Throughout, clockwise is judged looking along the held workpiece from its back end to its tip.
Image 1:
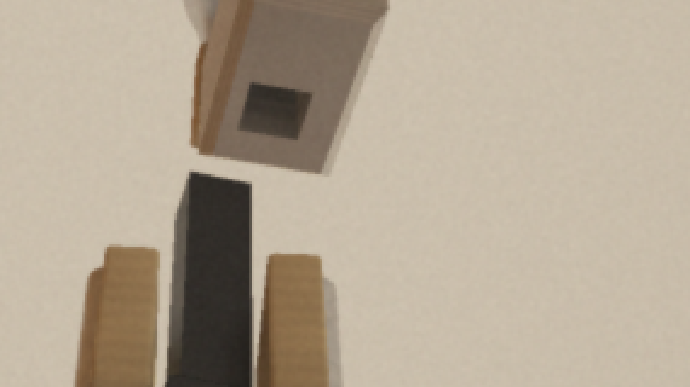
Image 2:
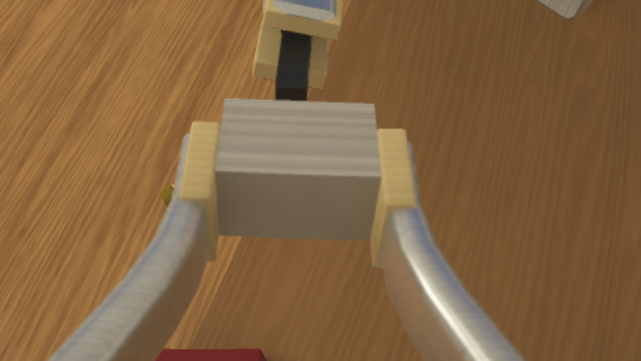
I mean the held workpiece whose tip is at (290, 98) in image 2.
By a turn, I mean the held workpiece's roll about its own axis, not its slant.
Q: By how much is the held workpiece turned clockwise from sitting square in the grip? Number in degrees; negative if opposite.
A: +12
